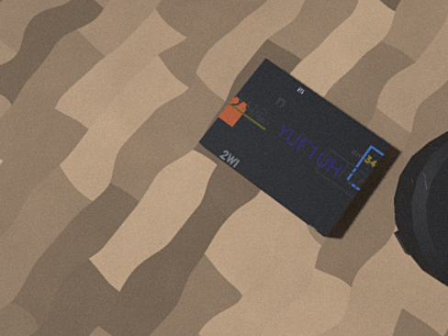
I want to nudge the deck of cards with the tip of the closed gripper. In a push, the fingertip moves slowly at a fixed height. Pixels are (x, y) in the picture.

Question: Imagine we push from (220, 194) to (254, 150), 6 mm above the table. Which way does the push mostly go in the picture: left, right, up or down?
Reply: up

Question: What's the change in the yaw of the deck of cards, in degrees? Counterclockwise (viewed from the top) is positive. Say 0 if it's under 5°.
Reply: -20
